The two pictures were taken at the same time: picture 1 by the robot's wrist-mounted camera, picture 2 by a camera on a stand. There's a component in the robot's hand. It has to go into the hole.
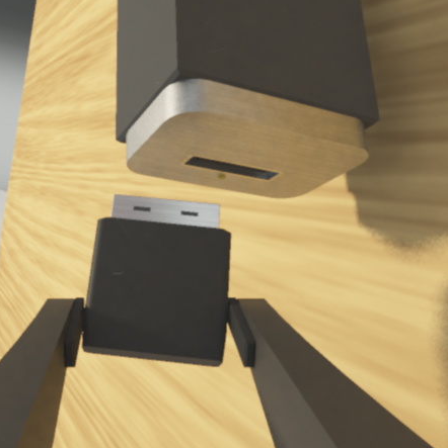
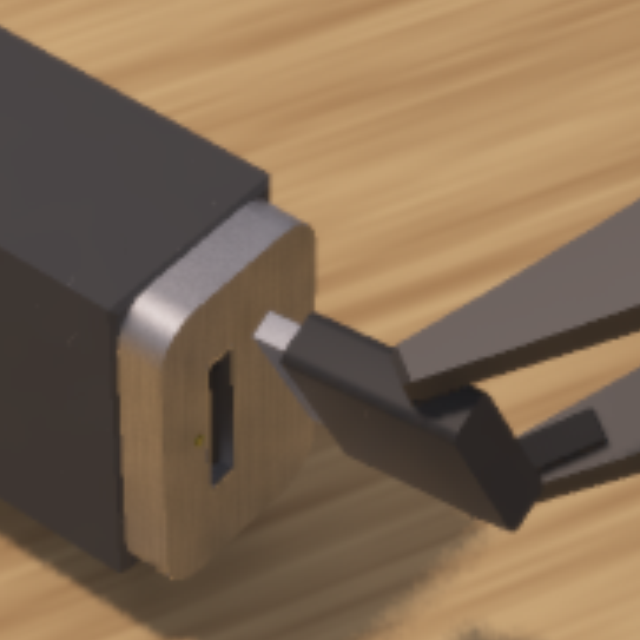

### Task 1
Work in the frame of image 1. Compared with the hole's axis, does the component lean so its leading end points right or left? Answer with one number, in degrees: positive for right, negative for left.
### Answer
6

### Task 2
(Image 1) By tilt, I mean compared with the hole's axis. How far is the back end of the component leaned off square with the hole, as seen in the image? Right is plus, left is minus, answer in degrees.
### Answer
-6°

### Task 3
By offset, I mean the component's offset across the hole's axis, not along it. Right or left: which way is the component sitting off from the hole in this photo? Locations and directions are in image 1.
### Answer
left

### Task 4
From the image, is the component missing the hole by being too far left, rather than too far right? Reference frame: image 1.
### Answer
Yes

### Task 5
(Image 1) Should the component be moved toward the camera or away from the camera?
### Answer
away from the camera

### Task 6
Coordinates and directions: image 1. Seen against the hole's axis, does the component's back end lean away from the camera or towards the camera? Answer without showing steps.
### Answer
Towards

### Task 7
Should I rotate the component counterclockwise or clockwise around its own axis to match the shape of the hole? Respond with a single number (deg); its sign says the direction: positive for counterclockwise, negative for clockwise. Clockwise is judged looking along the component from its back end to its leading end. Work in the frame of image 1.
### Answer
-23

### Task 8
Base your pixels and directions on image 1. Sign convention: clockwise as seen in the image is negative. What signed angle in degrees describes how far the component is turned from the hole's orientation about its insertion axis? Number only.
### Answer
23
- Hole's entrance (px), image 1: (232, 168)
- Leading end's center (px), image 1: (166, 202)
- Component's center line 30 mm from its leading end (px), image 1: (154, 321)
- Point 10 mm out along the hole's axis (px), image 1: (234, 203)
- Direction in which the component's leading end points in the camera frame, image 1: [0.11, -0.92, 0.38]
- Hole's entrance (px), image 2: (221, 419)
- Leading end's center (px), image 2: (289, 365)
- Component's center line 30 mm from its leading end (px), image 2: (454, 442)
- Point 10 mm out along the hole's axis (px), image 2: (272, 449)
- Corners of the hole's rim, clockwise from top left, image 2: (208, 367), (231, 347), (233, 468), (210, 488)
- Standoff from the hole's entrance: 13.1 mm
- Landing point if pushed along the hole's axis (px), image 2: (220, 325)
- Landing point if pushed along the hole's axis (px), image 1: (165, 155)

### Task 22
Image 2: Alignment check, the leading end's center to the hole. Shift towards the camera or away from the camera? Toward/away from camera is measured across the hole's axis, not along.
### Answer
Away

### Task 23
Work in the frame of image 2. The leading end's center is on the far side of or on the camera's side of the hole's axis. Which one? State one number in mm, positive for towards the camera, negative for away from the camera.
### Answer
16.0

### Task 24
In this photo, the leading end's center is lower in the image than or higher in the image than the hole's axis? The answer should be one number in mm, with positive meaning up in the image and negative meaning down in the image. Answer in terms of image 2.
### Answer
12.1

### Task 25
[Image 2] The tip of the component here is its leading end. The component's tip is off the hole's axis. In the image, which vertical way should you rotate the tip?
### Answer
Up

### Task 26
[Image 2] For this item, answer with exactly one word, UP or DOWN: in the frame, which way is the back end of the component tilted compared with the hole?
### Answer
UP
